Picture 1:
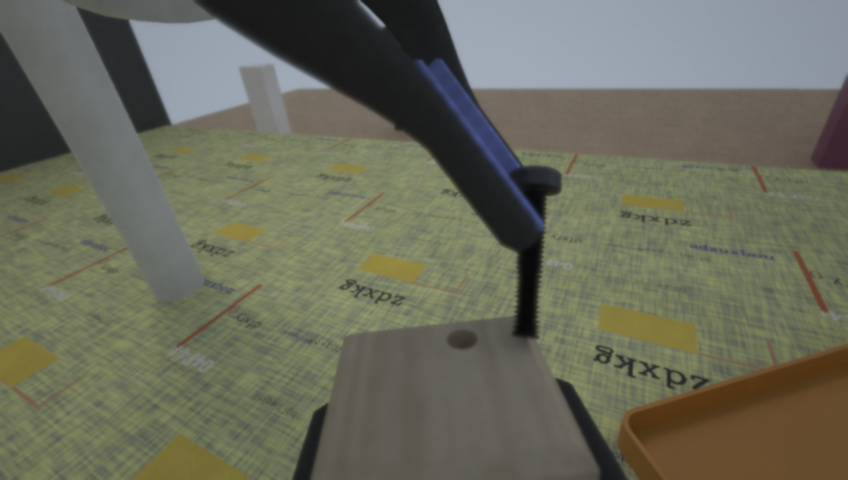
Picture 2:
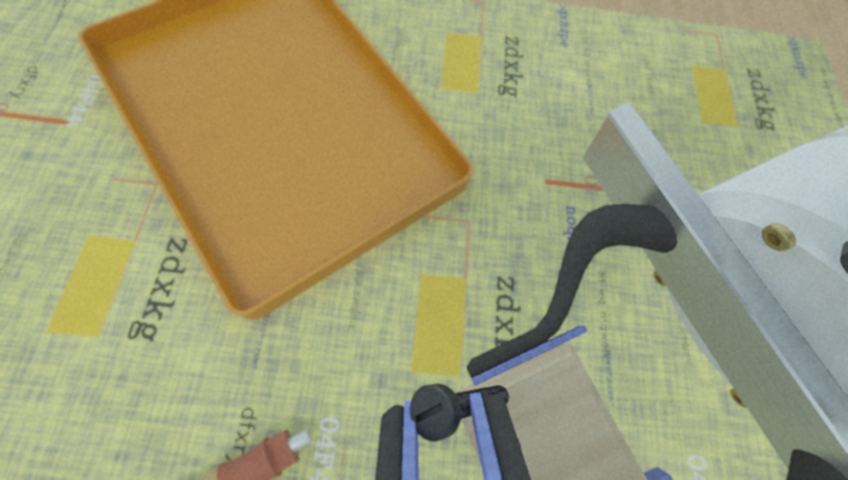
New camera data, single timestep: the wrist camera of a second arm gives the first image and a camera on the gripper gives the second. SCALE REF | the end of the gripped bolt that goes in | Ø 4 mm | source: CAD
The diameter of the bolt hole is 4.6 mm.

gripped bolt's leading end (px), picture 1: (525, 337)
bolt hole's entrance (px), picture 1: (462, 339)
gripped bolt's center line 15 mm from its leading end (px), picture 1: (531, 231)
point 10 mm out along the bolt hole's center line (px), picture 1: (457, 279)
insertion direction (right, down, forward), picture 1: [0.10, 0.91, 0.40]
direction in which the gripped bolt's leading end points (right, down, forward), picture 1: [-0.09, 0.99, -0.13]
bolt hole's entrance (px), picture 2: (509, 446)
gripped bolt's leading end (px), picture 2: (500, 395)
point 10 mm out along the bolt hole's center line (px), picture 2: (519, 459)
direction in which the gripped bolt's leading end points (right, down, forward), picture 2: [0.58, 0.21, 0.79]
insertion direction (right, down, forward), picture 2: [0.03, 0.29, 0.96]
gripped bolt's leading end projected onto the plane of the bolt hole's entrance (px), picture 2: (499, 395)
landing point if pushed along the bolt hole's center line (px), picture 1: (525, 343)

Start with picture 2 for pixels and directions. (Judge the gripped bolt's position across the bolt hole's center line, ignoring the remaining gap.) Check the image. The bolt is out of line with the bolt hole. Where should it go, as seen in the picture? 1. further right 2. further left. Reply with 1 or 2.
1

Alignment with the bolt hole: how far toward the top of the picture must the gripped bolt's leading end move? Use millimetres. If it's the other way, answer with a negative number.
-8.9

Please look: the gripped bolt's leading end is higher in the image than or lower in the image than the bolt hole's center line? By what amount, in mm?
8.9 mm higher

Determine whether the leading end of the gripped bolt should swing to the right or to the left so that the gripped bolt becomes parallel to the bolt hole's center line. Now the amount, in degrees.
33° left

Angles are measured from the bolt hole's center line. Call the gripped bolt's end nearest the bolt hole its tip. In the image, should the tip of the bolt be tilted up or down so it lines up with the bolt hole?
down

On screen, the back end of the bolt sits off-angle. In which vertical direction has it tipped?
Down
